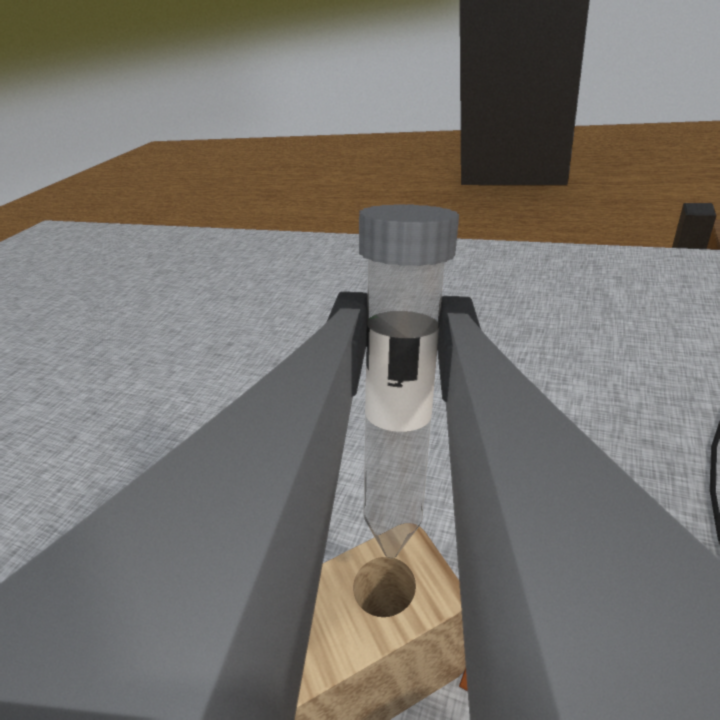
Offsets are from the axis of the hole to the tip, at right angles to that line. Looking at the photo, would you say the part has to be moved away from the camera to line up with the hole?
Yes
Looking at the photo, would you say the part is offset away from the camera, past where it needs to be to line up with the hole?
No
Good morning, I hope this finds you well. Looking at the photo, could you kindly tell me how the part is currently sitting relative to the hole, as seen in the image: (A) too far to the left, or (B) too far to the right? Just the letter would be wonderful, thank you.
B
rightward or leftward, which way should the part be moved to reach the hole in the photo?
leftward
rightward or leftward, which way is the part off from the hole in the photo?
rightward
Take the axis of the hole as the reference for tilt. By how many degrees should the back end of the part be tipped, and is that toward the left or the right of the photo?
9°, toward the left.
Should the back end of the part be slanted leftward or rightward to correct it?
It should be slanted leftward.
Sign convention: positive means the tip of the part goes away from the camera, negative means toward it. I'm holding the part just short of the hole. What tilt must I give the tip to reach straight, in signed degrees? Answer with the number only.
10
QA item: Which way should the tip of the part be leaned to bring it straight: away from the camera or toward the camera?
The tip should be leaned 10° away from the camera.
